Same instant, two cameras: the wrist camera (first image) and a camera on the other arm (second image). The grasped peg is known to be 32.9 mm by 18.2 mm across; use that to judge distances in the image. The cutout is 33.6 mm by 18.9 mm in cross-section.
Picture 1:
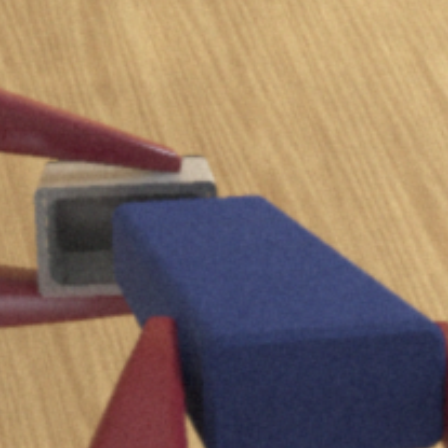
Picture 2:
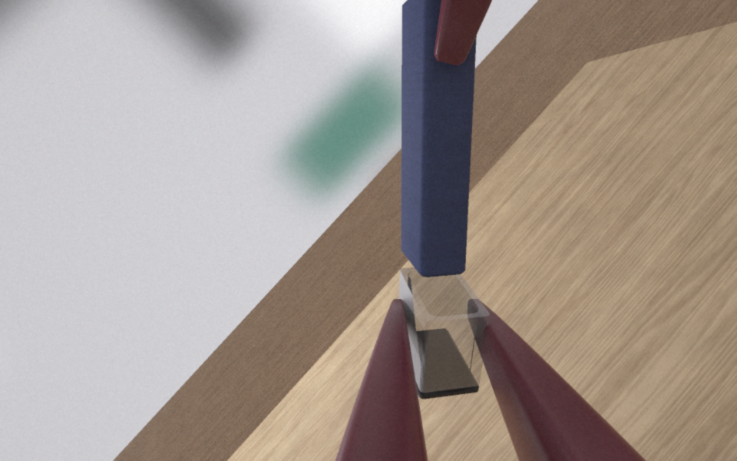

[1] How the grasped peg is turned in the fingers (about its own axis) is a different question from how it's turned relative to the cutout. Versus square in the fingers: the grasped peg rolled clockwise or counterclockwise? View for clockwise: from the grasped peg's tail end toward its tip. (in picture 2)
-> counterclockwise
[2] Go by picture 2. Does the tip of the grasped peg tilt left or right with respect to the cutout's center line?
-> right
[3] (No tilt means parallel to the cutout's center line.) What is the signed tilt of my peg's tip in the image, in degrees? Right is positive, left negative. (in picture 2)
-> 3°
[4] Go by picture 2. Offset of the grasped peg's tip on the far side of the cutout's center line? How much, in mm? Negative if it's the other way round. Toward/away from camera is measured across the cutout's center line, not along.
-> 12.3
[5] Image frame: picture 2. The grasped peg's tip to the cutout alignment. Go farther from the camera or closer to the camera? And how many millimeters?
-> closer, 12.3 mm
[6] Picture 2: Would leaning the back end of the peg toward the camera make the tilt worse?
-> No
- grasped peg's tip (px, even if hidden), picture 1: (191, 241)
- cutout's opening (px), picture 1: (127, 239)
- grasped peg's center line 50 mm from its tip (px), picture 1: (246, 303)
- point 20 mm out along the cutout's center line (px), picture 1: (127, 262)
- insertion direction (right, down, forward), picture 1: [0.01, -0.13, 0.99]
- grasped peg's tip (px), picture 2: (431, 261)
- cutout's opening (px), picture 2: (441, 290)
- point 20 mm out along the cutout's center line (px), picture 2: (445, 242)
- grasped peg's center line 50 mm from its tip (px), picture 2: (434, 135)
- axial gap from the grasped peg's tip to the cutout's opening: 5.2 mm
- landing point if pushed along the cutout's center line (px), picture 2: (430, 273)
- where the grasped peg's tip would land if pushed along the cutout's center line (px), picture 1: (190, 235)
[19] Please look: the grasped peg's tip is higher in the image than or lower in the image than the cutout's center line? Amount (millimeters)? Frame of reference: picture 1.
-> higher, 0.9 mm
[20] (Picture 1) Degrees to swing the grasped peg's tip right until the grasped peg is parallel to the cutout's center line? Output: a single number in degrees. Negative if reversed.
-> 8
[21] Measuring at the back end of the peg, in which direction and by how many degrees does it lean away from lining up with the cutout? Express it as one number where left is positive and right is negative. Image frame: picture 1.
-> -8°
